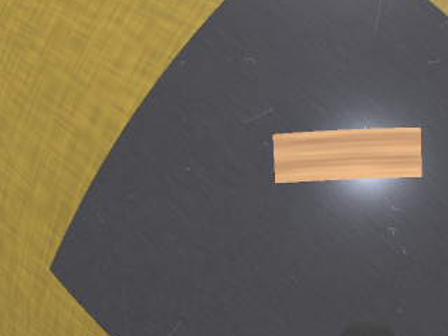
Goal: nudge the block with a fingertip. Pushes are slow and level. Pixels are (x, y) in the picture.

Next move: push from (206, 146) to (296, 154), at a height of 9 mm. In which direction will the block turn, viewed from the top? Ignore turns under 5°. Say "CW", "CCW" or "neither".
neither
